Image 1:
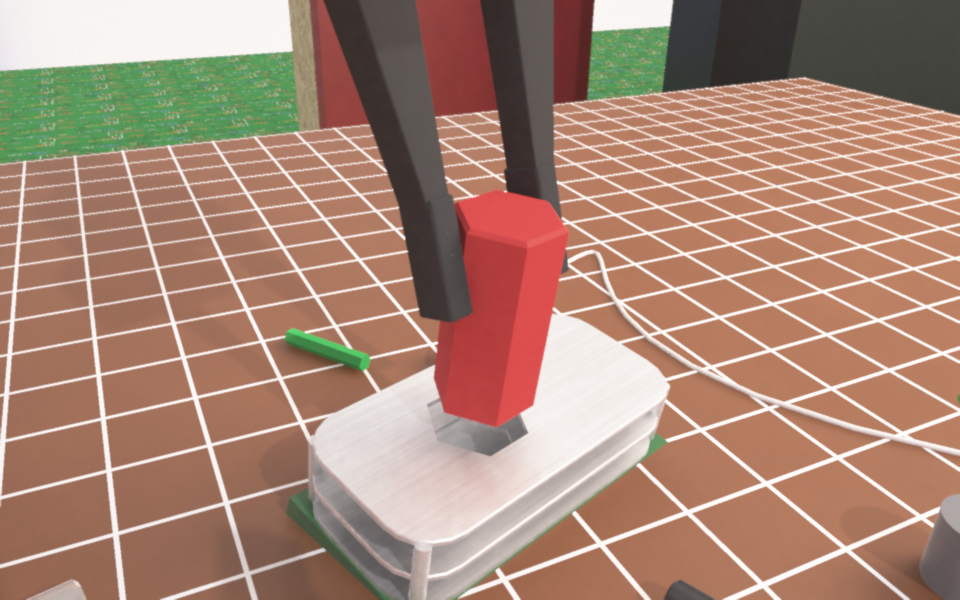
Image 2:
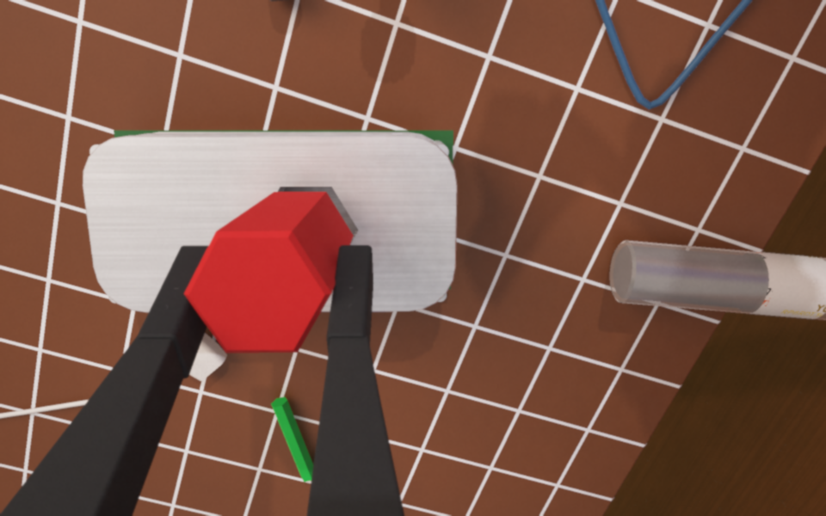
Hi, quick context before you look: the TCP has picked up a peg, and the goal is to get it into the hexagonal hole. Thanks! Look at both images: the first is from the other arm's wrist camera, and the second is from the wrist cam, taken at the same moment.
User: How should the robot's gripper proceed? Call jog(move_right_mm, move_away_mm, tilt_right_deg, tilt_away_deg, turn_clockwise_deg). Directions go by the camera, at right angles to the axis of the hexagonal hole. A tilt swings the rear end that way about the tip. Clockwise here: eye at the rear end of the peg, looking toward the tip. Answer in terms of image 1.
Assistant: jog(-0.5, 0.5, 0, 0, 0)
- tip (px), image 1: [482, 394]
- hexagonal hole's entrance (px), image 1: [477, 418]
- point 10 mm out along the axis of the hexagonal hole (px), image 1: [480, 395]
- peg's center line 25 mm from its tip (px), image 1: [492, 330]
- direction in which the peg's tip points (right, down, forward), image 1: [-0.11, 0.83, 0.54]
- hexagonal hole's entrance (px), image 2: [307, 230]
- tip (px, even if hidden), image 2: [302, 235]
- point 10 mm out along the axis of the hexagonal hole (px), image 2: [303, 236]
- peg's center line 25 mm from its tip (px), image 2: [288, 253]
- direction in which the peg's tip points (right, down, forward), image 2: [-0.01, -0.25, 0.97]
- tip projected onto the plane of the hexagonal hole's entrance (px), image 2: [307, 228]
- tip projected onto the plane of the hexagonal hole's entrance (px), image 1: [478, 419]
